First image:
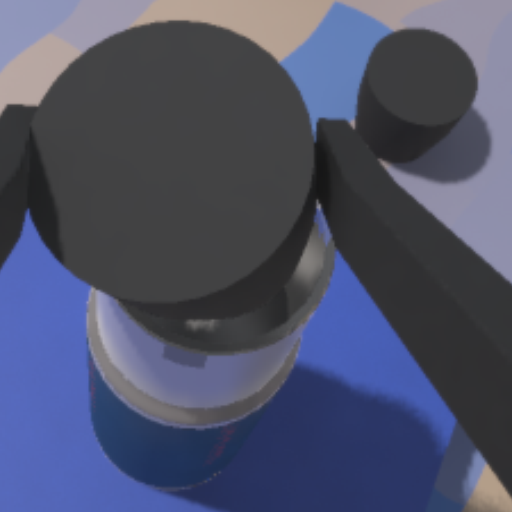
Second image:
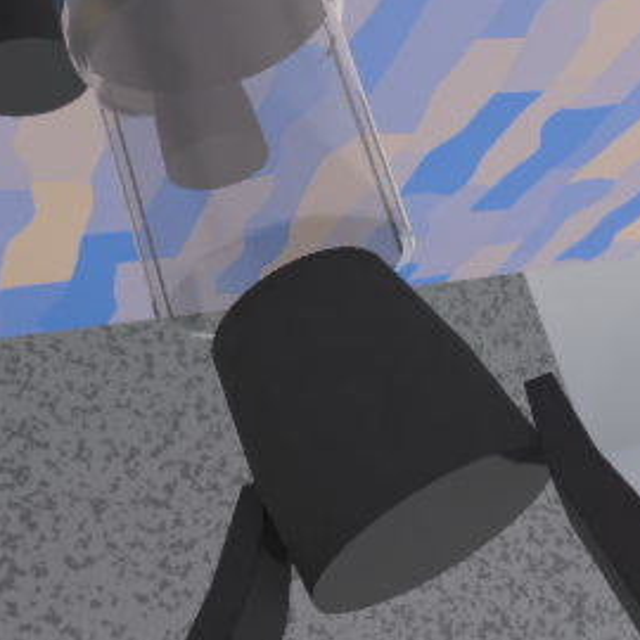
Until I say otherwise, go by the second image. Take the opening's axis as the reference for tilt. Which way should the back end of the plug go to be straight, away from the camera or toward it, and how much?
Away from the camera, 10 degrees.

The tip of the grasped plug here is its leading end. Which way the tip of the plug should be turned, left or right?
It should be turned to the right.

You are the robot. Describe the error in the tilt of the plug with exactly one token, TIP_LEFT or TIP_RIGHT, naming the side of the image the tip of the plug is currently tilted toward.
TIP_LEFT

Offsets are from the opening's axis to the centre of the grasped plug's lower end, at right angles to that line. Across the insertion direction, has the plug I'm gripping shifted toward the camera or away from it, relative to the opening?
It has shifted toward the camera.

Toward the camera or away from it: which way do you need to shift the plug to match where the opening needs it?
Away

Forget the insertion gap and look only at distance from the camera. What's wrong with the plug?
Too close to the camera.
